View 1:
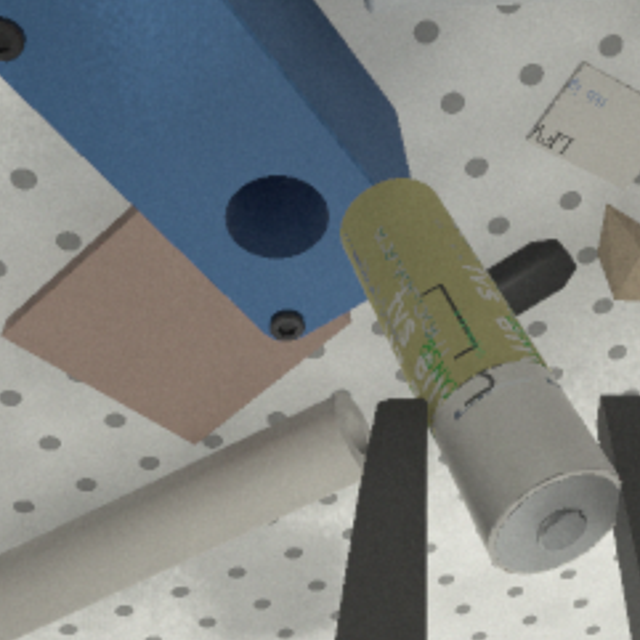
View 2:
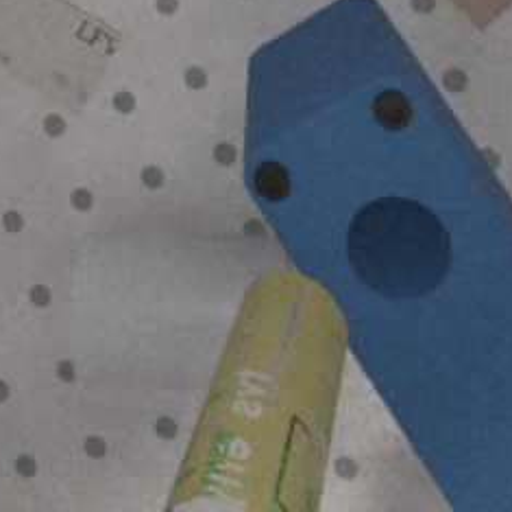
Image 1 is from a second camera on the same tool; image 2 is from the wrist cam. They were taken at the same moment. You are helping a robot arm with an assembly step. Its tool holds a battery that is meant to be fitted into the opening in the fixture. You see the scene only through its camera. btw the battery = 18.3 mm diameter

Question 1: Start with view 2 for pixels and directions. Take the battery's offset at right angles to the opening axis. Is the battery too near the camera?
No
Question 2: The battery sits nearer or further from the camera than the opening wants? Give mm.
Further, 4.4 mm.
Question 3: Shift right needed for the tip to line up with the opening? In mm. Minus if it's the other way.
20.2
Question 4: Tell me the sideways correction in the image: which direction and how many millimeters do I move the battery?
Right, 20.2 mm
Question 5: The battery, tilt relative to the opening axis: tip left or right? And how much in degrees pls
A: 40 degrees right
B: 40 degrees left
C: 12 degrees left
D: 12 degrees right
D
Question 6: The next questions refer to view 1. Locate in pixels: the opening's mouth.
(277, 218)
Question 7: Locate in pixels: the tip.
(391, 222)
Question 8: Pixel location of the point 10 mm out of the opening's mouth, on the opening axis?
(278, 251)
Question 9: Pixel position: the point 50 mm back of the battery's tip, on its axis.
(509, 434)
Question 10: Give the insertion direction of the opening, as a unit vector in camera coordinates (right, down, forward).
[-0.15, -0.56, 0.82]
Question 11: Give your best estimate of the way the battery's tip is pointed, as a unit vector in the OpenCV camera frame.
[-0.36, -0.53, 0.77]
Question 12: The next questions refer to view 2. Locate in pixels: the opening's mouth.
(398, 248)
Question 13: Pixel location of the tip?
(293, 324)
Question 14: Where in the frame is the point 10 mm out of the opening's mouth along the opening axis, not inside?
(407, 283)
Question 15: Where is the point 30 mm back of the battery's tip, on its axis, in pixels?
(254, 467)
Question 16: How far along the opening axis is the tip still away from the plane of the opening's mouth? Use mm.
12.6 mm
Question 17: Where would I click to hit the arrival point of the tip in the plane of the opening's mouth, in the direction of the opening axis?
(290, 277)
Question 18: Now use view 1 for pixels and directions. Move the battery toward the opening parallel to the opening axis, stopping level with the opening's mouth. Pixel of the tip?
(384, 181)
